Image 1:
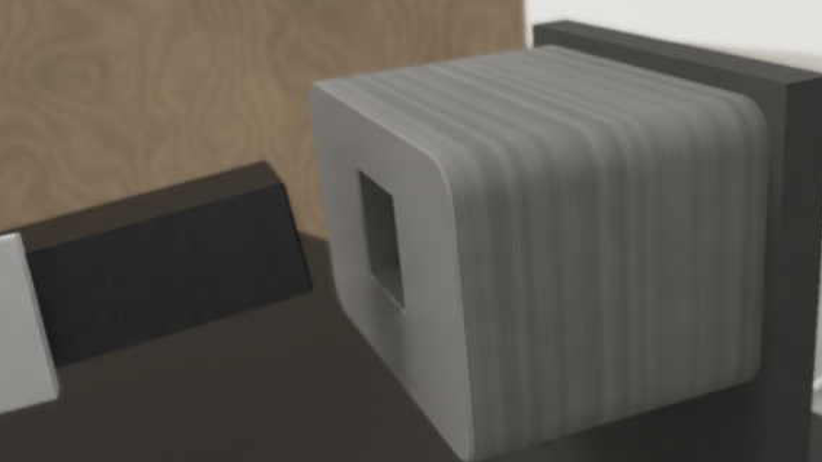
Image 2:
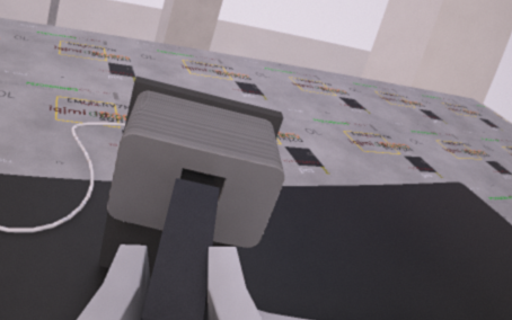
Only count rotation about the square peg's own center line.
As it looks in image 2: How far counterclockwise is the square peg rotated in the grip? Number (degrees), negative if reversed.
-12
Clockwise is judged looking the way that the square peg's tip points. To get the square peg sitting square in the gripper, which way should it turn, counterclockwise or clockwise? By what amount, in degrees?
Counterclockwise, 12 degrees
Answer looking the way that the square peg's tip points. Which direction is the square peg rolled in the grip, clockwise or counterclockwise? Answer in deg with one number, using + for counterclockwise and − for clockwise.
-12
